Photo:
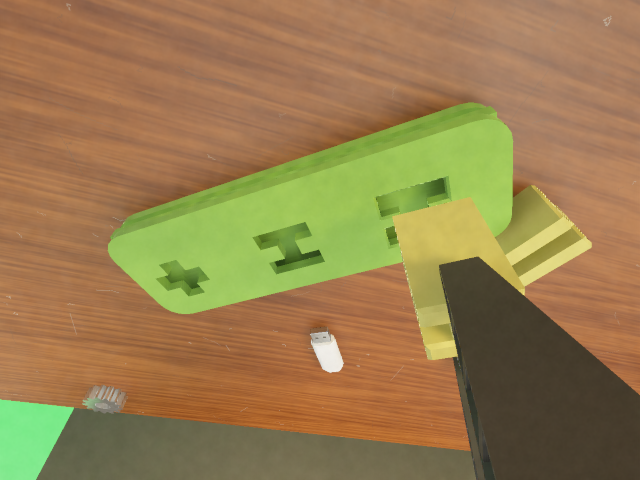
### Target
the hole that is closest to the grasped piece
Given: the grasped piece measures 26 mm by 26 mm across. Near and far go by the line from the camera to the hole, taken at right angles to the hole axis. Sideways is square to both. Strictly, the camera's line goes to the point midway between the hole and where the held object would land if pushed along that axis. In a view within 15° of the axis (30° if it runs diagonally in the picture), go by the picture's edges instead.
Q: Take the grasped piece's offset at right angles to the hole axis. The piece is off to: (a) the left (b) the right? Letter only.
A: b

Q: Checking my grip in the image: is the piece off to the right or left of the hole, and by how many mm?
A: Right, 3.8 mm

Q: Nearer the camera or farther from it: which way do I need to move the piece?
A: Farther from it.

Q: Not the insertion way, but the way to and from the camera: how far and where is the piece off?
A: 8.3 mm too close to the camera
